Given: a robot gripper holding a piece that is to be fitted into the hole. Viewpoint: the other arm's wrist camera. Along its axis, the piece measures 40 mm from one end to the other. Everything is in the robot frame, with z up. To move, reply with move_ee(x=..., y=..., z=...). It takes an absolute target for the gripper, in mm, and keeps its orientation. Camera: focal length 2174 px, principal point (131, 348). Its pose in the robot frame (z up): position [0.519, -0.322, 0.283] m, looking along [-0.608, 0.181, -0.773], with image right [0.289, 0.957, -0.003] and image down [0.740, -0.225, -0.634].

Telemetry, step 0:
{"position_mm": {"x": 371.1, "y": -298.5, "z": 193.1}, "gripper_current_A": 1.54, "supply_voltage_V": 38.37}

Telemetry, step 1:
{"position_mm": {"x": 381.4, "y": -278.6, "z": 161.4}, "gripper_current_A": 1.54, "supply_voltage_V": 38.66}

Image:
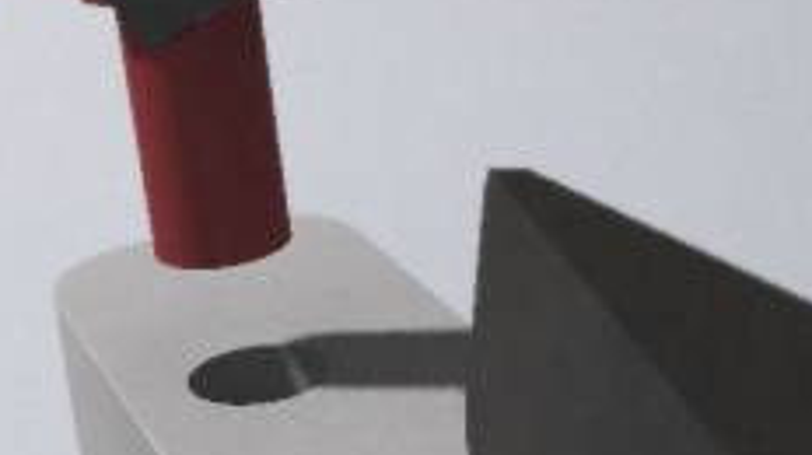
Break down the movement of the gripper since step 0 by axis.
{"x": 10.3, "y": 19.9, "z": -31.7}

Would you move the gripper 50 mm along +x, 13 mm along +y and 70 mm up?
move_ee(x=431.4, y=-265.6, z=231.4)

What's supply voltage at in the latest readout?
38.66 V

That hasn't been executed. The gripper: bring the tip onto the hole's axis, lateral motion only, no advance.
move_ee(x=384.9, y=-277.9, z=163.3)
